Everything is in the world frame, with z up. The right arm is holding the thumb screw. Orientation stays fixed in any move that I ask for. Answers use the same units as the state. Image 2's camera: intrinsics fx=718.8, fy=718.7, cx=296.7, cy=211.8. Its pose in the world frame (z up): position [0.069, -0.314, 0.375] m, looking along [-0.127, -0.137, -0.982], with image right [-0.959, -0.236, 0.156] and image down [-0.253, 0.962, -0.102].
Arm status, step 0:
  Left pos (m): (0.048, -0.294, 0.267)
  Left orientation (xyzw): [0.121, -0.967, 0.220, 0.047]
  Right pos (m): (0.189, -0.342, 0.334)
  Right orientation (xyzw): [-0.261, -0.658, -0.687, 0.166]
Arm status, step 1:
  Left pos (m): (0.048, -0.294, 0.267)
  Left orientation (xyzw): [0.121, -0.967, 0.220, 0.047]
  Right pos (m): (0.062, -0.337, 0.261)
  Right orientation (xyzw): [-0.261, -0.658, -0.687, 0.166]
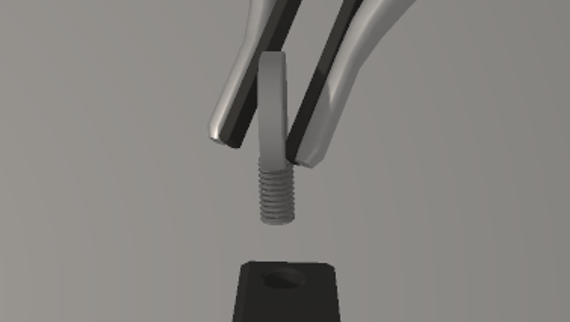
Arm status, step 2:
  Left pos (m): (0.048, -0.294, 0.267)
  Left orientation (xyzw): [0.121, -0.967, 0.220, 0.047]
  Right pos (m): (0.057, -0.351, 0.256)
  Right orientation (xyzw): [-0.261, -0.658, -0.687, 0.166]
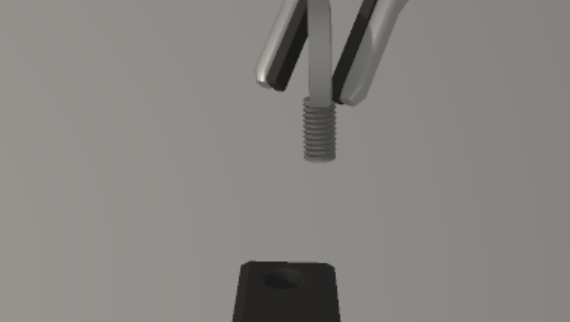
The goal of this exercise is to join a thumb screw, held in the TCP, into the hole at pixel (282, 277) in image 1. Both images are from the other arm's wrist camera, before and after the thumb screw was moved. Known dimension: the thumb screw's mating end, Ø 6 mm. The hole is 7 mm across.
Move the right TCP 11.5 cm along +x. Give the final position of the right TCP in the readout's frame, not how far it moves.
(0.172, -0.351, 0.256)
